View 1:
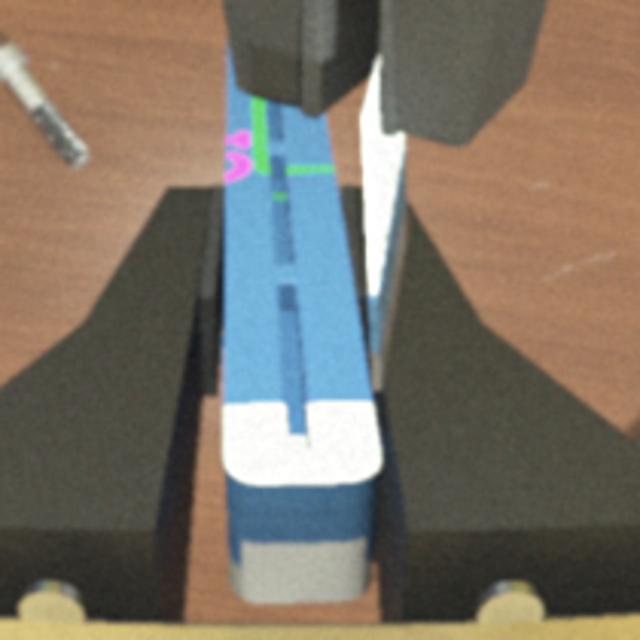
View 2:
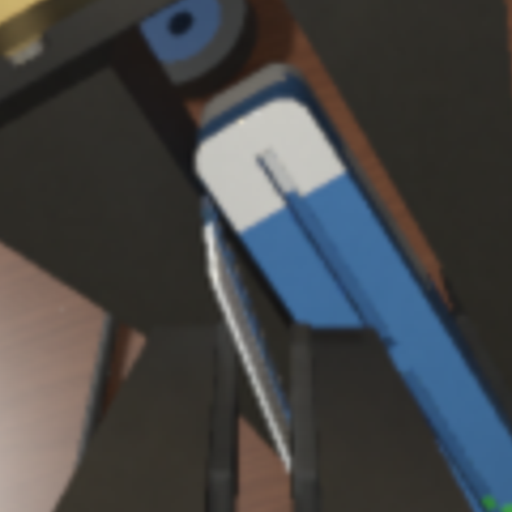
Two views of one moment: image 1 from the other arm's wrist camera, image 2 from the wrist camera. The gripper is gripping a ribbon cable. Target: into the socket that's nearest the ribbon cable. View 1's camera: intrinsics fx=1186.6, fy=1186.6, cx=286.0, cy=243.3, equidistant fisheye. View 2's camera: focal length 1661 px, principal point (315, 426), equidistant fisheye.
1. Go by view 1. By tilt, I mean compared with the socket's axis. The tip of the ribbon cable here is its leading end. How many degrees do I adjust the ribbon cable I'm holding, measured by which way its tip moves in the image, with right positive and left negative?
-4.2°

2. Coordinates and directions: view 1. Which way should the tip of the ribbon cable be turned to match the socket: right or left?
Left

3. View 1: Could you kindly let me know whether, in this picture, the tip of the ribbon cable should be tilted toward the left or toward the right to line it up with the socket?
The tip should be tilted toward the left.

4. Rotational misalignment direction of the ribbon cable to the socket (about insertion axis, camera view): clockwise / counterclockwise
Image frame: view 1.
clockwise

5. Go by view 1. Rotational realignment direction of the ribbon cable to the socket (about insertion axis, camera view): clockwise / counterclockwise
counterclockwise

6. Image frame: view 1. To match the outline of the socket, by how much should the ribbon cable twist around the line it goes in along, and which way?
Anticlockwise, 12.0°.

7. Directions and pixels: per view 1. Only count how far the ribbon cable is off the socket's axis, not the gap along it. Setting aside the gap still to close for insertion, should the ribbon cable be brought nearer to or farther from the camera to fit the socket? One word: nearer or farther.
farther

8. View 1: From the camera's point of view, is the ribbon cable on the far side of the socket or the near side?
The near side

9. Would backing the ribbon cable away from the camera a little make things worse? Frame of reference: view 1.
No

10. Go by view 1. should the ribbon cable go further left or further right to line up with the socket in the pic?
further left

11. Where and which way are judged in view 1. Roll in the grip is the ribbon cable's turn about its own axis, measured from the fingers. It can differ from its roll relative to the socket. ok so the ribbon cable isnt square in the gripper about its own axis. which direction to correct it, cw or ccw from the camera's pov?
cw

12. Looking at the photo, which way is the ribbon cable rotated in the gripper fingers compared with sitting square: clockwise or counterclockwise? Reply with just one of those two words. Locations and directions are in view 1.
counterclockwise
